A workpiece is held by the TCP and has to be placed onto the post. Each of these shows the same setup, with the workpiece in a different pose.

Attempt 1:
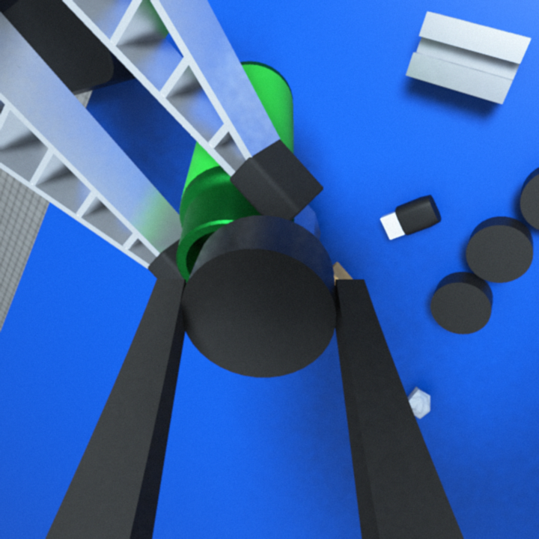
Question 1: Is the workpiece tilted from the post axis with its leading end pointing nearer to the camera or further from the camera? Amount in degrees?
12° further

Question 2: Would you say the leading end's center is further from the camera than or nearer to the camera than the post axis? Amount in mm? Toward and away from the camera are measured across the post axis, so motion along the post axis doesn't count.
10 mm nearer

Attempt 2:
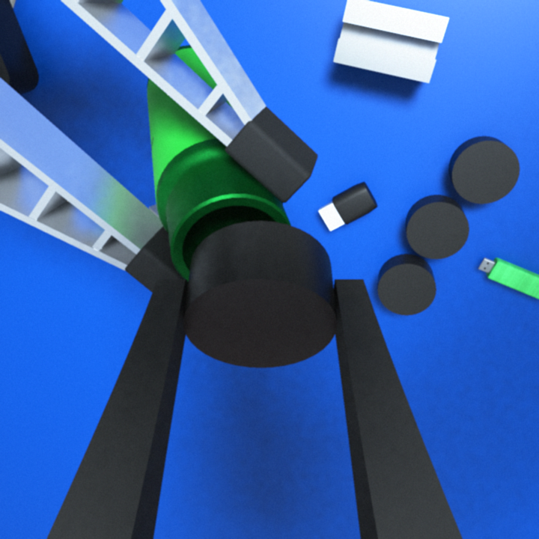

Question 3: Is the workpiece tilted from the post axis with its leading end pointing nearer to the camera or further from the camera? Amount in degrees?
6° nearer

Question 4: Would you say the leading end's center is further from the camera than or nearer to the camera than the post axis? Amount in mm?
4 mm further

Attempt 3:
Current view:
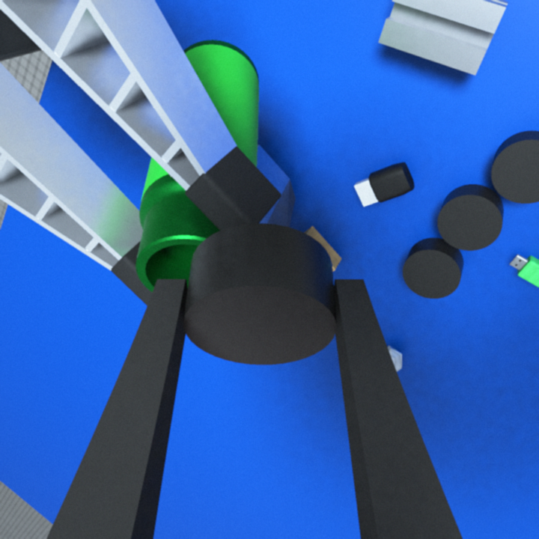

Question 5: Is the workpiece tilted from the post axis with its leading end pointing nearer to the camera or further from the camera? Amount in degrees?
3° nearer

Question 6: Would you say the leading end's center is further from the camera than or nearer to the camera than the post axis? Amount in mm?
19 mm nearer

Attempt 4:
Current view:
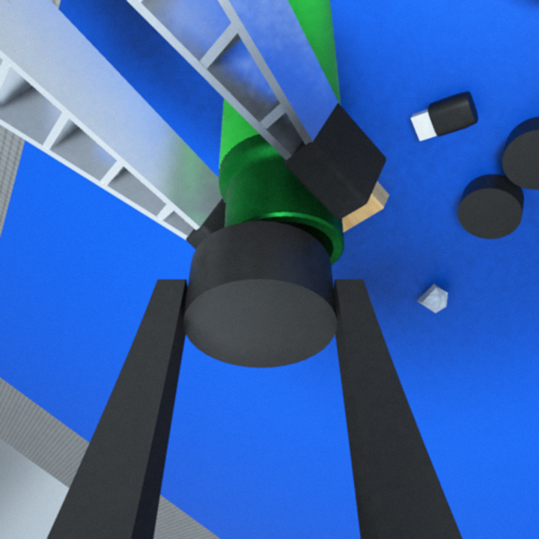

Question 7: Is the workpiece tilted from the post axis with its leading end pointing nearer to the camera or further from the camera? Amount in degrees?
10° further

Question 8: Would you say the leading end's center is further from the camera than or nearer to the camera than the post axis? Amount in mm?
2 mm nearer

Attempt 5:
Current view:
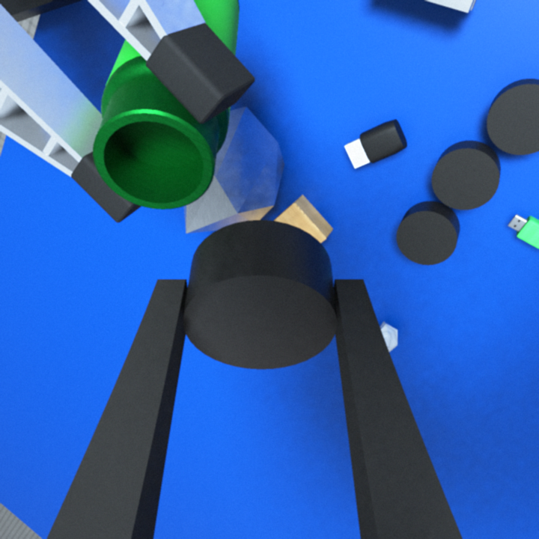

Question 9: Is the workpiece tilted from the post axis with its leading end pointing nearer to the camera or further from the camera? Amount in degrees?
0°

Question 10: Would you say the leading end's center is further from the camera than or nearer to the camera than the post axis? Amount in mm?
10 mm further

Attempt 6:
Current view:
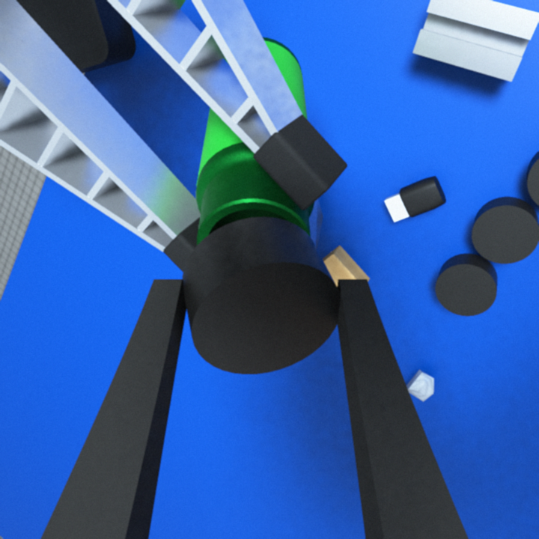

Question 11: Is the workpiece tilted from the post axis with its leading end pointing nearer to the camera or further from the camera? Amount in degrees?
4° further

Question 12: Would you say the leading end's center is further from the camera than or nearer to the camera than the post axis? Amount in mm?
3 mm nearer
